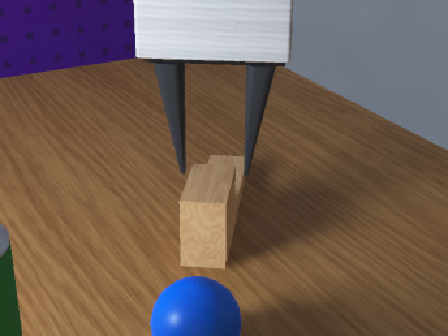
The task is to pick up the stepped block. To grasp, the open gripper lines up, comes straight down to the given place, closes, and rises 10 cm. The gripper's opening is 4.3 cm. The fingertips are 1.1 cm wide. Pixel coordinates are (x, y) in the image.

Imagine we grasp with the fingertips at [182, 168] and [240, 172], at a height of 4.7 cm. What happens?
It's held firmly, and lifts cleanly.
